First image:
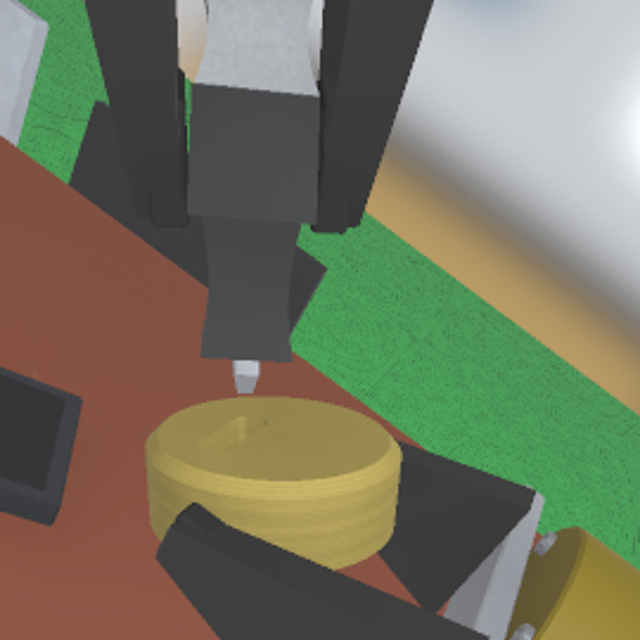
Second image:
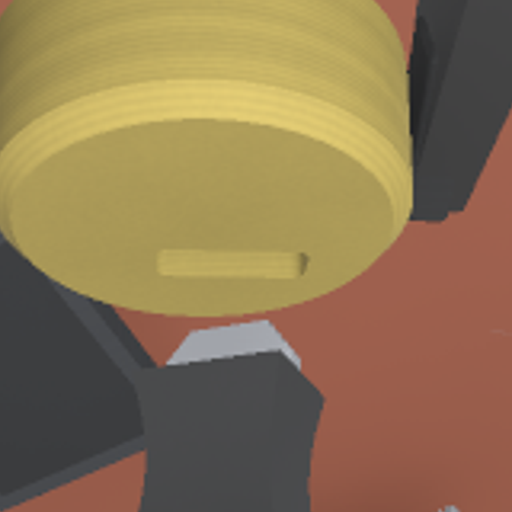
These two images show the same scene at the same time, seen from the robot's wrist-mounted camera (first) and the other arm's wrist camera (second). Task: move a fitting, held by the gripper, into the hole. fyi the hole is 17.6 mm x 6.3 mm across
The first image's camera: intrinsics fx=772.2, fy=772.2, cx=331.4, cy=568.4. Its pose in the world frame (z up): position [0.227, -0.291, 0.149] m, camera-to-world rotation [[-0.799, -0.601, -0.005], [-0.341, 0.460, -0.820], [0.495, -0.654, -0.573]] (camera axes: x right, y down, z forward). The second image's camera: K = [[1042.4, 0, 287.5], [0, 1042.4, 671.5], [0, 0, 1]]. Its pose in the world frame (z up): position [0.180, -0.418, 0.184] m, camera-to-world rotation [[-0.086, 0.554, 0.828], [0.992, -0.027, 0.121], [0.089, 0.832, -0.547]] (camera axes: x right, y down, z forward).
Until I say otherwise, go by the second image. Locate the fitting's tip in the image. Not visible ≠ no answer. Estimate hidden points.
(232, 330)
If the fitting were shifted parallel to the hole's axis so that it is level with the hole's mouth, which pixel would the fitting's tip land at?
(230, 257)
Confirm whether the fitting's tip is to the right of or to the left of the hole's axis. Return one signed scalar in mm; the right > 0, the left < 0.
0
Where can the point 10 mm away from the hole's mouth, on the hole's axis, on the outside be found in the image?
(234, 347)
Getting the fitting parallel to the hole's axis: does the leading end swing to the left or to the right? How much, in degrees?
Left, 3°
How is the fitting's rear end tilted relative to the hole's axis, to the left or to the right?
Left
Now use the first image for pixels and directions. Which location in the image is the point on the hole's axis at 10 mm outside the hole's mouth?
(233, 377)
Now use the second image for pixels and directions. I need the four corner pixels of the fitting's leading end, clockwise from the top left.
(189, 331), (267, 319), (276, 329), (199, 340)
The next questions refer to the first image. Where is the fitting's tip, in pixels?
(243, 386)
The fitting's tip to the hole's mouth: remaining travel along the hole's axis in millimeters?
9 mm
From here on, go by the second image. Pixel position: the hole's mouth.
(231, 264)
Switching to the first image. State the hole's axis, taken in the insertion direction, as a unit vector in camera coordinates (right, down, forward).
[-0.06, 0.86, 0.51]
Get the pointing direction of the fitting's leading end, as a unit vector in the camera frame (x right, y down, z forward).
[-0.08, 0.88, 0.46]
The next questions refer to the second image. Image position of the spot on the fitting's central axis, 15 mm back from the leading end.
(229, 459)
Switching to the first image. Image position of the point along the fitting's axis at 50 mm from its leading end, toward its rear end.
(255, 34)
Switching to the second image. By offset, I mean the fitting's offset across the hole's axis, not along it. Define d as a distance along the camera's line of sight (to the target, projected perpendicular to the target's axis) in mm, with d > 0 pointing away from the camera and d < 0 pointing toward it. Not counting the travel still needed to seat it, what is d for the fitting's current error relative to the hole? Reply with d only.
-2
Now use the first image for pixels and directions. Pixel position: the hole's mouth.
(234, 433)
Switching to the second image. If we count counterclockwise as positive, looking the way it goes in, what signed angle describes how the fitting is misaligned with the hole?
27°
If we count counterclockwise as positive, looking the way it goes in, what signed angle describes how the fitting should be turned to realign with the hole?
-27°
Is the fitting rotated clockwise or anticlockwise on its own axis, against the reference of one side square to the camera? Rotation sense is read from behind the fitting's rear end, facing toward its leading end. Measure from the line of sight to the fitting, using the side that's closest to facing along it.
Anticlockwise
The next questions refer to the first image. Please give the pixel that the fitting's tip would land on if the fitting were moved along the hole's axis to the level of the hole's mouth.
(243, 434)
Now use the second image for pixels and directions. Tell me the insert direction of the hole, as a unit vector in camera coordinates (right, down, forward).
[-0.04, -1.00, 0.09]
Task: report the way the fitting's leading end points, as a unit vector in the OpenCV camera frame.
[0.02, -0.99, 0.10]
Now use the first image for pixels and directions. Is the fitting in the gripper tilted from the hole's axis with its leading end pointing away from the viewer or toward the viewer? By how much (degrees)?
Toward, 3°
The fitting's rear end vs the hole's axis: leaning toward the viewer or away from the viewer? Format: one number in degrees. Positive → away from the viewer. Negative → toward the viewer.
3
